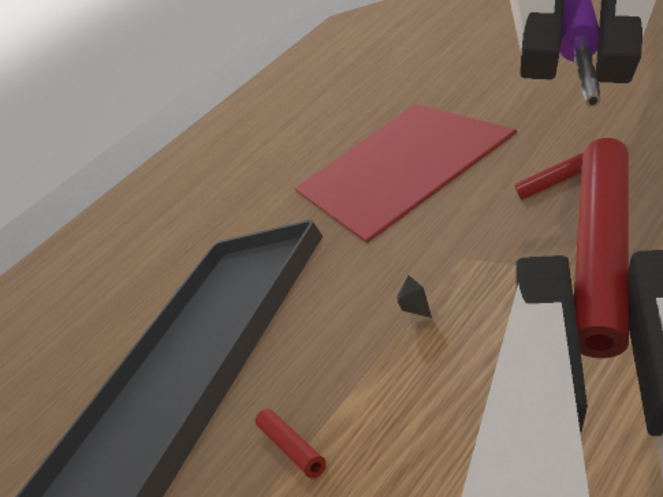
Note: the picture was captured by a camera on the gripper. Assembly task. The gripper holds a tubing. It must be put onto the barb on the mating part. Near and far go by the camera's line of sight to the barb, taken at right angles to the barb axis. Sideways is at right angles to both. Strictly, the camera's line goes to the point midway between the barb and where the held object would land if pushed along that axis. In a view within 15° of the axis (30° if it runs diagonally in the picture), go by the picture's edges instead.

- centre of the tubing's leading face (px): (605, 155)
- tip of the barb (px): (593, 100)
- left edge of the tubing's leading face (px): (583, 159)
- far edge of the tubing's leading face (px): (609, 171)
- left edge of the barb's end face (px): (585, 103)
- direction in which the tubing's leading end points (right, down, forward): [0.18, -0.78, 0.59]
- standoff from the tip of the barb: 20 mm
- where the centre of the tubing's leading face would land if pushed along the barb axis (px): (593, 101)

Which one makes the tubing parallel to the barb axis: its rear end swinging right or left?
right
